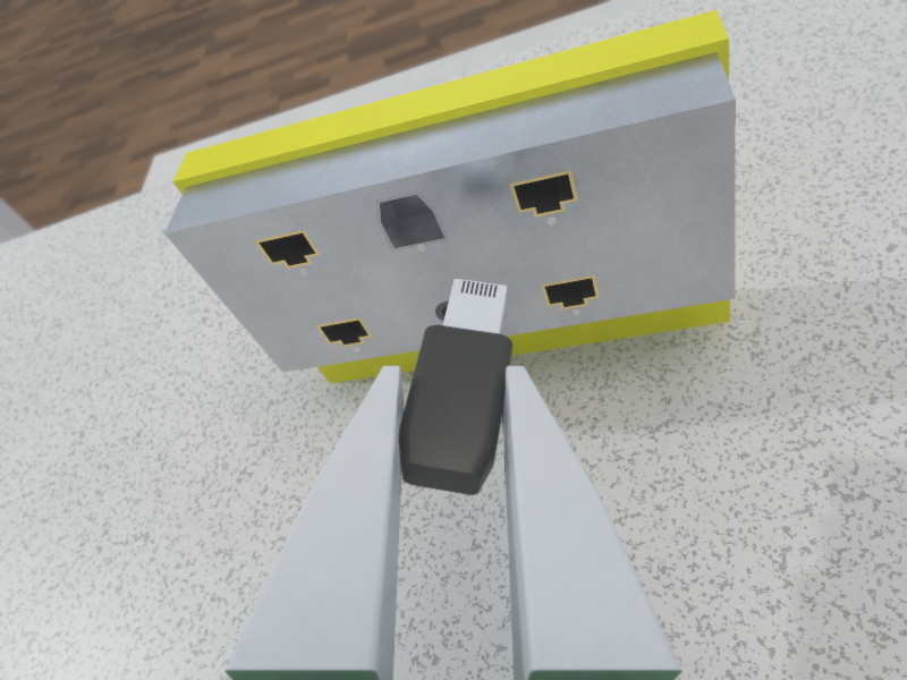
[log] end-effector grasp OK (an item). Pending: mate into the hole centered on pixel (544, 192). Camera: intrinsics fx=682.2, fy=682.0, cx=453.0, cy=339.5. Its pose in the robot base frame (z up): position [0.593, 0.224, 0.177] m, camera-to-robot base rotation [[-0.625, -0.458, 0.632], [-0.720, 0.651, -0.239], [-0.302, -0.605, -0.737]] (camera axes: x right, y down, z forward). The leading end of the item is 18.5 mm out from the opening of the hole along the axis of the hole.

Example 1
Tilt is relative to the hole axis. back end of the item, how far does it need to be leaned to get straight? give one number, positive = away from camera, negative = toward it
-2°

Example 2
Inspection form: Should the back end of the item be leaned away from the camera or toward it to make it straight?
The back end should be leaned 2° toward the camera.

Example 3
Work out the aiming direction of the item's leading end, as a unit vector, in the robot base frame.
[0.61, -0.79, 0.00]

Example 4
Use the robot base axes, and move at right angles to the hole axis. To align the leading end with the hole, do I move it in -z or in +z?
+z

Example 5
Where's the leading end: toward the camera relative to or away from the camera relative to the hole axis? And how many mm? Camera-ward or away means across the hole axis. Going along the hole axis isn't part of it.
away, 11.9 mm

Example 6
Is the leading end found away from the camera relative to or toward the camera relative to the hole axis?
away

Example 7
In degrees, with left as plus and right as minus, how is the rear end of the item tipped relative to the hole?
+8°

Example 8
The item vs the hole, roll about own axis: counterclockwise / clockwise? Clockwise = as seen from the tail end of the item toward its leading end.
clockwise

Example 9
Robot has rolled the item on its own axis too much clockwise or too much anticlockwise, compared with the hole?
clockwise

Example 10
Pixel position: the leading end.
(480, 291)

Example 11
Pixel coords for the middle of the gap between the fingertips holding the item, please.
(453, 388)

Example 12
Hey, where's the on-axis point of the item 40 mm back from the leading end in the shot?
(446, 452)

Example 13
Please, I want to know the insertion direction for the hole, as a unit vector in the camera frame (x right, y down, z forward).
[0.04, -0.78, 0.62]

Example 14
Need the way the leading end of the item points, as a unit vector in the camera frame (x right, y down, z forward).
[0.18, -0.80, 0.57]

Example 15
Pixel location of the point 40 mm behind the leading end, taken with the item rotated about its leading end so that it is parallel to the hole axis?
(476, 450)
